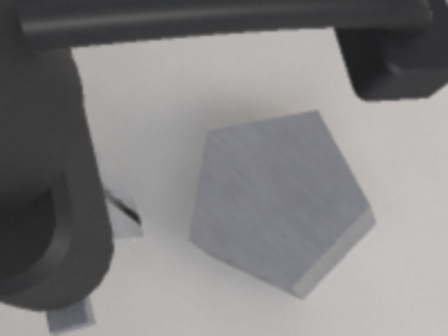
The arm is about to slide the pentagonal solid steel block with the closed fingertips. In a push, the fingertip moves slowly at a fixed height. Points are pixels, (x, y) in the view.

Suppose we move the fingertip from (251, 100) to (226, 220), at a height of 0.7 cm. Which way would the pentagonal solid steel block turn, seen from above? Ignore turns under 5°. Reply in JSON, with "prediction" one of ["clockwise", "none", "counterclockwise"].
{"prediction": "counterclockwise"}

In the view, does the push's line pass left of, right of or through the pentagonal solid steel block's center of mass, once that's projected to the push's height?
Left of it

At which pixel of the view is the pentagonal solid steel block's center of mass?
(281, 203)

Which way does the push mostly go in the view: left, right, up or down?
down
